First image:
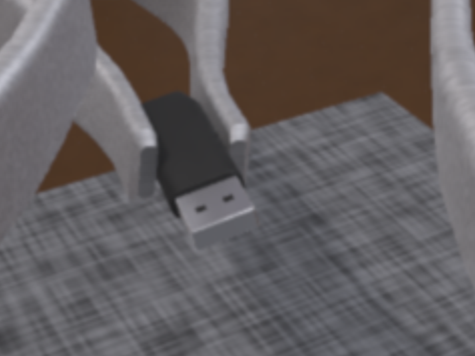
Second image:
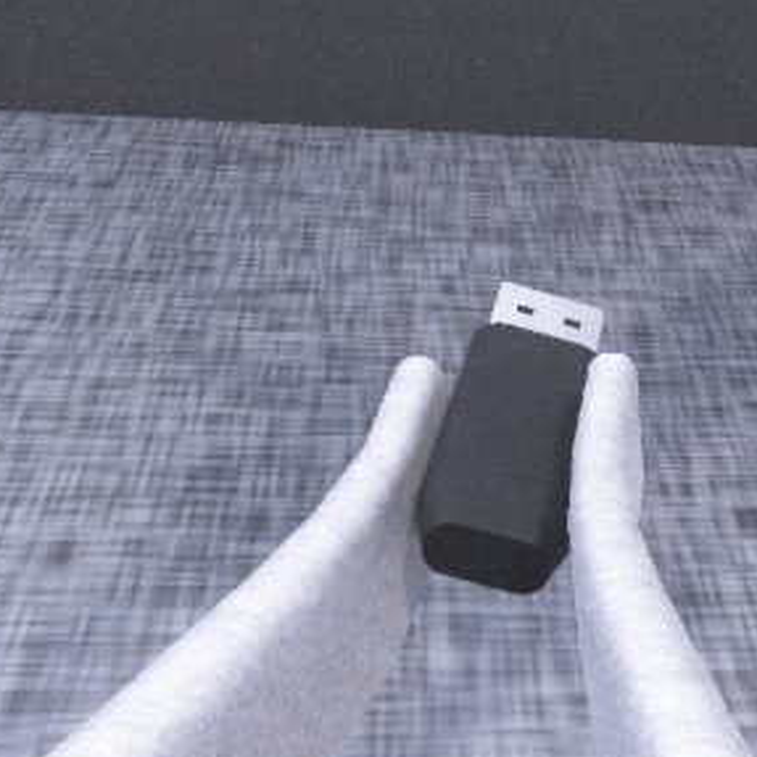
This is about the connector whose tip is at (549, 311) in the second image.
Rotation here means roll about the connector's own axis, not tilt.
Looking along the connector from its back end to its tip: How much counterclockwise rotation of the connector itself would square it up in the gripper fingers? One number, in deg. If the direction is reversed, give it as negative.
19

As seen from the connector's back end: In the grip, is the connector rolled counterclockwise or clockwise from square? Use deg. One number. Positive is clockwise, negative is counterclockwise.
19

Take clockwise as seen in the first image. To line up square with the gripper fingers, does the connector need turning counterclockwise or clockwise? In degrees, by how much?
19° clockwise

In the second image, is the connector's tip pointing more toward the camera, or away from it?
away
